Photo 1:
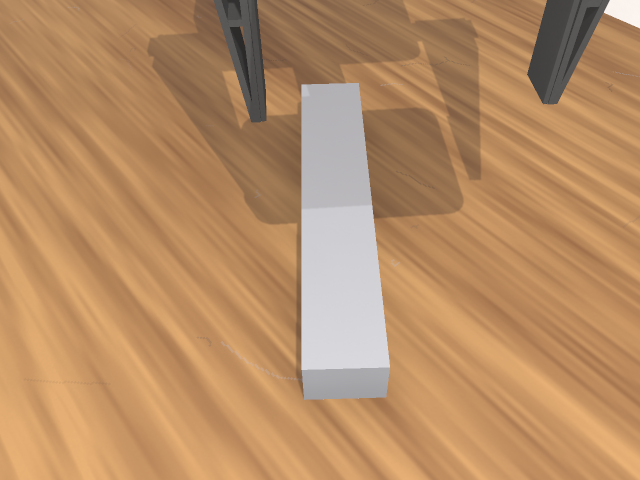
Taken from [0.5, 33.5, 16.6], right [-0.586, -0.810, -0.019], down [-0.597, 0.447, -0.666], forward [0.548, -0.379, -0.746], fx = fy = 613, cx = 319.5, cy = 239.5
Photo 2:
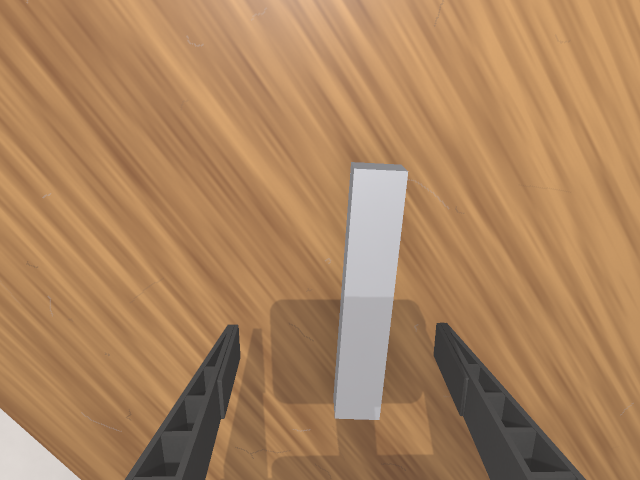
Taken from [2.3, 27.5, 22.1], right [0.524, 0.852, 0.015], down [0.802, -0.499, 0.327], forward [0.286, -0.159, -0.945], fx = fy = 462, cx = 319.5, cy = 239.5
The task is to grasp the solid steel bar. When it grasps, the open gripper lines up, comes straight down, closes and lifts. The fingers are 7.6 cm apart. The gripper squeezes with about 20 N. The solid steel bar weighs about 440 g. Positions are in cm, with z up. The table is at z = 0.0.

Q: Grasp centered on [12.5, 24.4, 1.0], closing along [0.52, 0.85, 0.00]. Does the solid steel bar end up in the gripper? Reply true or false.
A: true
